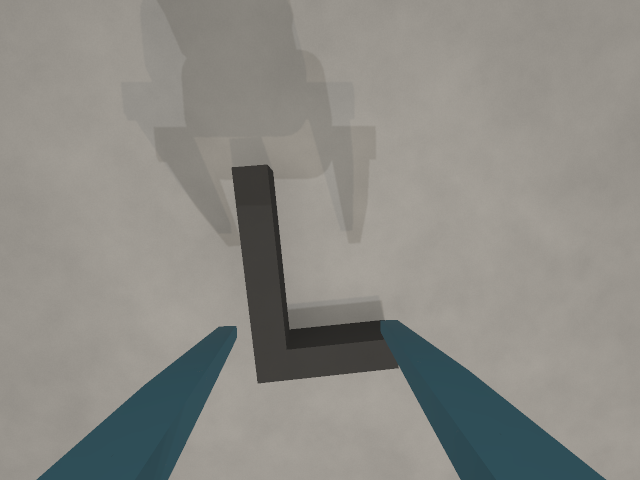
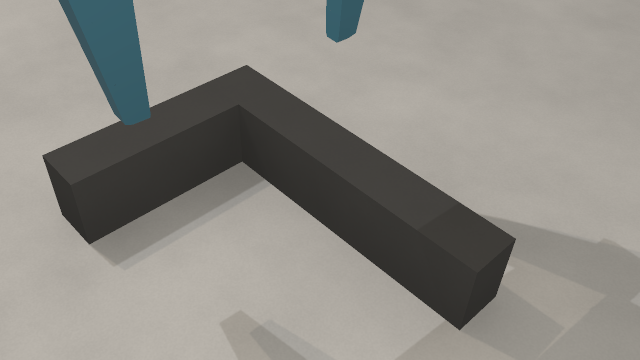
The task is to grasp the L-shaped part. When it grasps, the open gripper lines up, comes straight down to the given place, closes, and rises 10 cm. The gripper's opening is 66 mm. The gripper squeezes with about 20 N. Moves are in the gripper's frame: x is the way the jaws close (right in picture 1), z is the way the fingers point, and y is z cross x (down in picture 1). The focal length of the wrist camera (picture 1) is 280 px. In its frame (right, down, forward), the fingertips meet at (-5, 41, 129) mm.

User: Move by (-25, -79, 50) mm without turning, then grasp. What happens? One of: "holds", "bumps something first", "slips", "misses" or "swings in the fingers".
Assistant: holds

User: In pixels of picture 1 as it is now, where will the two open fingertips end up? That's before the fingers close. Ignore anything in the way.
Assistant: (209, 169) and (319, 168)
